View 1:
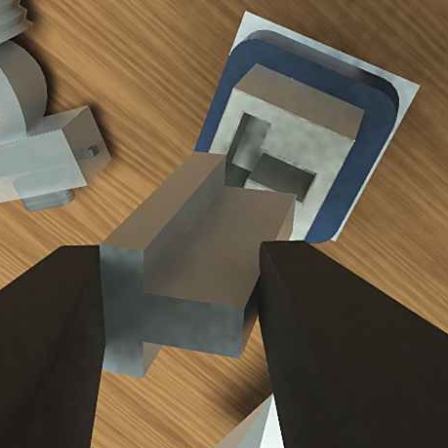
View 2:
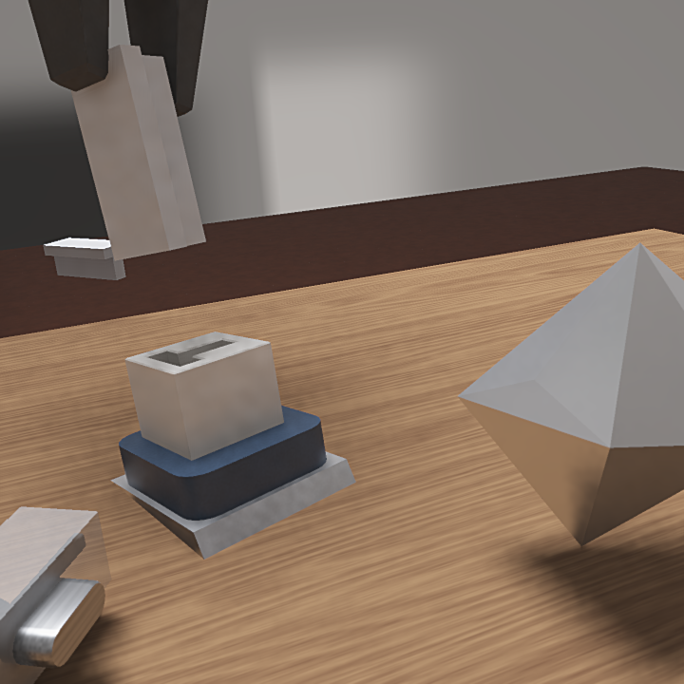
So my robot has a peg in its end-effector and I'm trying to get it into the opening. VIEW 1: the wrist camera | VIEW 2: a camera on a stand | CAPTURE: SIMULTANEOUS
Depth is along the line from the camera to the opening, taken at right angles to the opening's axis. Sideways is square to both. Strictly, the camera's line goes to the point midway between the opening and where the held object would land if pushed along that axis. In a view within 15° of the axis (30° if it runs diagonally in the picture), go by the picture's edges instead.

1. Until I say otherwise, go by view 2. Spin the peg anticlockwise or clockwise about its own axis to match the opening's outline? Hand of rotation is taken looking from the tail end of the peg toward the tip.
Clockwise
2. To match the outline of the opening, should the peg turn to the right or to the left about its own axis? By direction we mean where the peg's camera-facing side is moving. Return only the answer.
Left
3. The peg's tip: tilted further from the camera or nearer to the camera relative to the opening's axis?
Nearer
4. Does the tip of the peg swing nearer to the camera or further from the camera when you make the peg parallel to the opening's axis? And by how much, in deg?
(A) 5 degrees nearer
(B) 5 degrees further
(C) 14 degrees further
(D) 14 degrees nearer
B
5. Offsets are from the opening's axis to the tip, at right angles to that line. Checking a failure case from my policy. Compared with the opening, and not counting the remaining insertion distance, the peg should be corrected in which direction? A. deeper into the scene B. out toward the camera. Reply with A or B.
B
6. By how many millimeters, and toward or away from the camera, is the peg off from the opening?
2.8 mm away from the camera.
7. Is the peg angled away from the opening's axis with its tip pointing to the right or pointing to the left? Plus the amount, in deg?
2 degrees right
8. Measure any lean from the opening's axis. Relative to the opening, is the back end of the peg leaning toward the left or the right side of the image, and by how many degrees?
Toward the left side, 2 degrees
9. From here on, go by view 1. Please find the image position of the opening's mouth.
(268, 170)
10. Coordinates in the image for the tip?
(242, 207)
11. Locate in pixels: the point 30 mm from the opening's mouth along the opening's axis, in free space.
(239, 220)
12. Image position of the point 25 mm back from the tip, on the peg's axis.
(214, 251)
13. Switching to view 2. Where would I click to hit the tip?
(169, 249)
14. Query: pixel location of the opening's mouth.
(196, 350)
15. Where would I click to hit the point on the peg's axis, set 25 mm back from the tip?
(148, 161)
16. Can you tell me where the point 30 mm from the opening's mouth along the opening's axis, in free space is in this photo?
(176, 249)
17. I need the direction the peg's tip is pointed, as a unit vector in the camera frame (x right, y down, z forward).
[0.20, 0.96, 0.18]
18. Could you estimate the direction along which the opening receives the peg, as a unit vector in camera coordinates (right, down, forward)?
[0.14, 0.96, 0.25]
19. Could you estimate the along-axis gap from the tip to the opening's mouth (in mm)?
30.0
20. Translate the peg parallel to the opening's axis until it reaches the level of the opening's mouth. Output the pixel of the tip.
(189, 349)
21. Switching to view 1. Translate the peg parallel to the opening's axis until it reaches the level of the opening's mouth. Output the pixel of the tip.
(271, 158)
